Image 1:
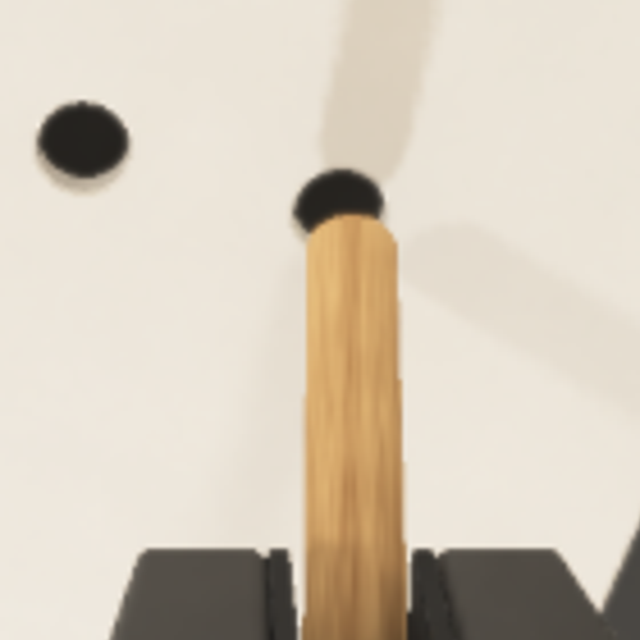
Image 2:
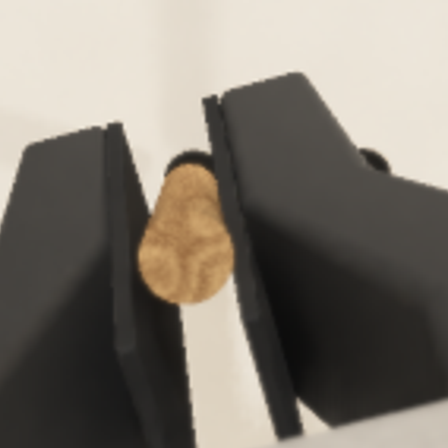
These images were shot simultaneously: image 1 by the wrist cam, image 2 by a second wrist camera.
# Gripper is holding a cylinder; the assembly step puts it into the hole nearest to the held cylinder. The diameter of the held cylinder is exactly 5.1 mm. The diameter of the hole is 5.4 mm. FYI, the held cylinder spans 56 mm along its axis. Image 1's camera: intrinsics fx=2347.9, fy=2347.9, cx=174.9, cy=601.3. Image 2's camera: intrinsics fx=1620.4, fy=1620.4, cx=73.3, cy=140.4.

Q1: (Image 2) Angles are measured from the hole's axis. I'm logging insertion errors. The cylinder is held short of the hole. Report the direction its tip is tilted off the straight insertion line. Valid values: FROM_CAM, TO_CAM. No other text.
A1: FROM_CAM
